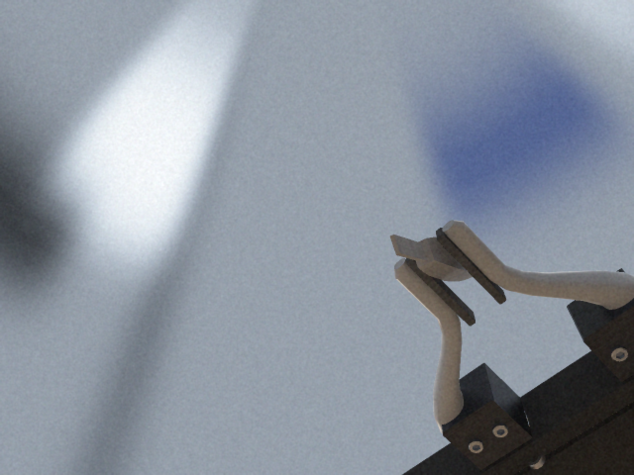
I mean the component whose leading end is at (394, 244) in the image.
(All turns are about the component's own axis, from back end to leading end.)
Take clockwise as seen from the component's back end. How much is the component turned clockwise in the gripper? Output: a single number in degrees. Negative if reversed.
-14.1

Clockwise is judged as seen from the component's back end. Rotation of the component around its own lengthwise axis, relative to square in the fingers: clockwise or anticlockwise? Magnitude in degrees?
14.1° anticlockwise

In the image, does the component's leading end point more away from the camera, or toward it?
toward

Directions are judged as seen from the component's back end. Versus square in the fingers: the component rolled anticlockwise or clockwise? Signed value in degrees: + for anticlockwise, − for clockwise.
14.1

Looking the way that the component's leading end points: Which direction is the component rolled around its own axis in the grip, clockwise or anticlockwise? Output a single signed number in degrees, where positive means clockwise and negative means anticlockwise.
-14.1
